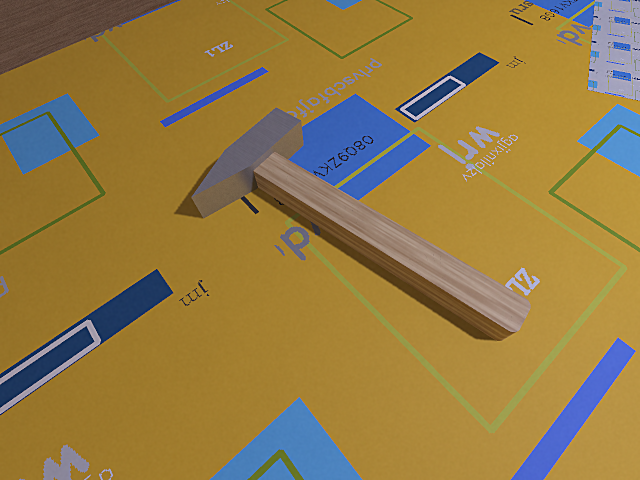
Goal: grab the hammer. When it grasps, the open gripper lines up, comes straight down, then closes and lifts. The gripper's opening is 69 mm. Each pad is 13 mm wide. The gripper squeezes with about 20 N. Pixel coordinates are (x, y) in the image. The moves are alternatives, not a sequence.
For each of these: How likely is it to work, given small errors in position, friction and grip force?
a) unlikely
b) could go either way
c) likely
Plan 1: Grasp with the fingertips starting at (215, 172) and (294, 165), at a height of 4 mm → b
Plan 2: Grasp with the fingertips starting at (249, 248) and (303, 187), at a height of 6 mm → a
